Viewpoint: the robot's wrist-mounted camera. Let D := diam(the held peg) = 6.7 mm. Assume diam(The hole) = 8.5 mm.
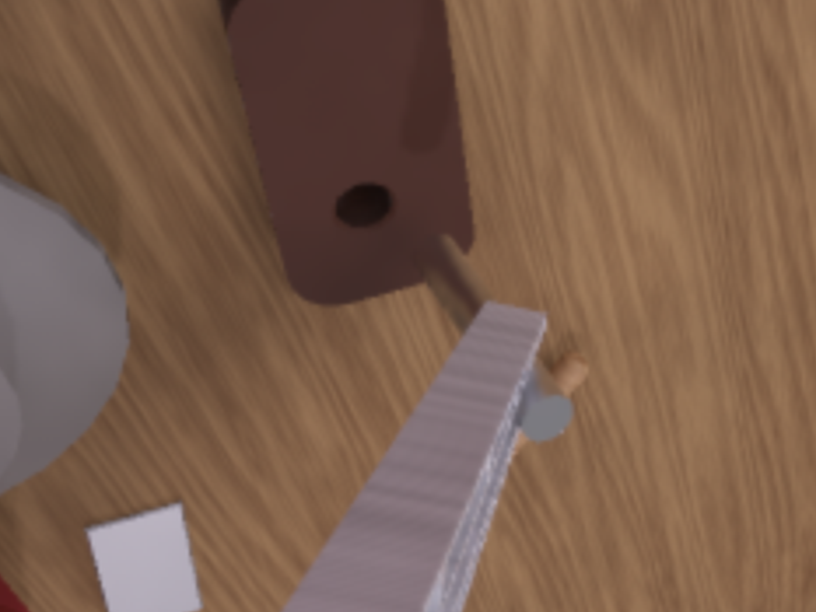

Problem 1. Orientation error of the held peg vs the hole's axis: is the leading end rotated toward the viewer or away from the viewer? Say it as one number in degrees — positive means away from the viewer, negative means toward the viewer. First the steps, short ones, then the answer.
Leading end at (434, 253)
30 mm back along its center line: (505, 356)
If it were straight, that would be at (487, 383)
The difference has a component of 16.2 px toward the viewer
At about 5.2 px/mm, that's 16.2 / 5.2 = 3.1 mm
Its rear end leans asin(3.1 / 30) = 6° that way, so its leading end points away from the viewer
So: 6
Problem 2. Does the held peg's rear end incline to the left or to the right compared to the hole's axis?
Right
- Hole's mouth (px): (364, 207)
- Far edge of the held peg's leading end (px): (440, 270)
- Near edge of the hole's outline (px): (356, 187)
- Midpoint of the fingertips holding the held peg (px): (510, 344)
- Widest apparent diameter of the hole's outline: 58 px
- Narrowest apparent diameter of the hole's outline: 43 px
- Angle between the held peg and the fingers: 35°
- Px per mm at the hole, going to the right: 6.8
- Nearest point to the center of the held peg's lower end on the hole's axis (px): (383, 260)
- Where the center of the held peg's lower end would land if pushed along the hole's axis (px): (413, 202)
